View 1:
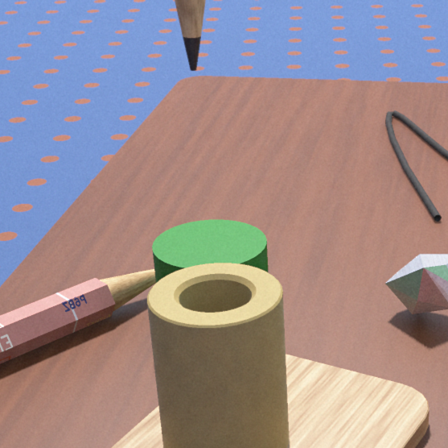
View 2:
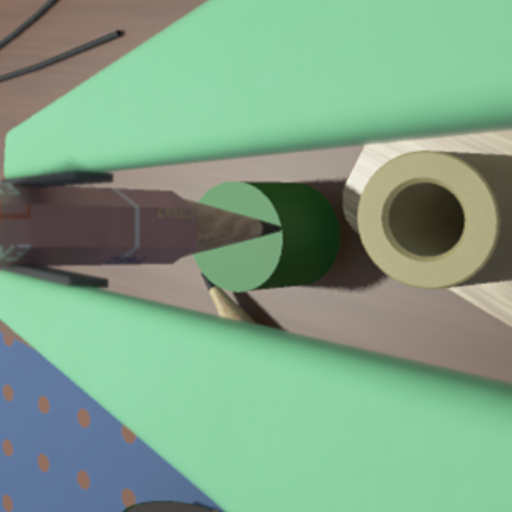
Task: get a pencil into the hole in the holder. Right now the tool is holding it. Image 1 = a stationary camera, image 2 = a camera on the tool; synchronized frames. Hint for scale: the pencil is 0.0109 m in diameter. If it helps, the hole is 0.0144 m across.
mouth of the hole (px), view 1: (215, 292)
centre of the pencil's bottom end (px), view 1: (193, 70)
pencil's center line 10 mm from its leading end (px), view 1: (190, 12)
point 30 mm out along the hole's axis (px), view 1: (204, 148)
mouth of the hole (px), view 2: (422, 219)
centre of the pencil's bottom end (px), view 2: (278, 228)
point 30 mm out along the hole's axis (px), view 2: (331, 222)
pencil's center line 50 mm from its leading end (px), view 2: (34, 225)
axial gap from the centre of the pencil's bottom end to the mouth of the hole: 4.47 cm
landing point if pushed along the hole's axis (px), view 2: (421, 223)
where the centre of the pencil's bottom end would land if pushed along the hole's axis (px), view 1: (211, 292)
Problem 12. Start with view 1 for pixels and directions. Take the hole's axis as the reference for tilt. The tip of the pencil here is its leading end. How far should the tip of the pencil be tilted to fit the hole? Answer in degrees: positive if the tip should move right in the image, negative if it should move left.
+2°
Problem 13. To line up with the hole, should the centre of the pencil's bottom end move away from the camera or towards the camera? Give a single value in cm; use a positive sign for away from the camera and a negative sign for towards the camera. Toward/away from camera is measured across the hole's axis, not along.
-0.03
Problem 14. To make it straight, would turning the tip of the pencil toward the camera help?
No
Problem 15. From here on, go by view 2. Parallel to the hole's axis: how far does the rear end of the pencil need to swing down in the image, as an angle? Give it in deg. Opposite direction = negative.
+2
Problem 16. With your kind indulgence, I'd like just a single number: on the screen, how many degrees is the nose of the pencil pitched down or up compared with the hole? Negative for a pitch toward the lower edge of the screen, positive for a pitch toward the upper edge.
-2°
